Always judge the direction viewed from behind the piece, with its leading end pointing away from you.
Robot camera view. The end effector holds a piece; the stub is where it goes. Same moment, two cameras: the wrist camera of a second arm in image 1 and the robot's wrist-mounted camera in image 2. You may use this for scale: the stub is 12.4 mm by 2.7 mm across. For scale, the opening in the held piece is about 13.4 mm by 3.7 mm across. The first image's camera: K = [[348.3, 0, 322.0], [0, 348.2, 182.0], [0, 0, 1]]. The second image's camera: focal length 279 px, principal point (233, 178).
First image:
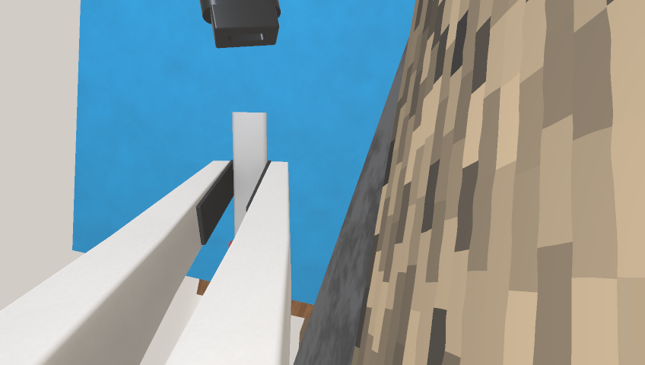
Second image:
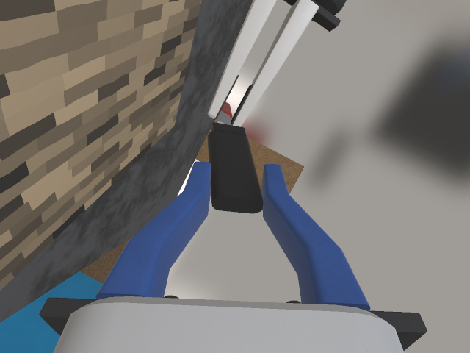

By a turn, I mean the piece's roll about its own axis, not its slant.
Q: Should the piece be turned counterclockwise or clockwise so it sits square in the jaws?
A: counterclockwise
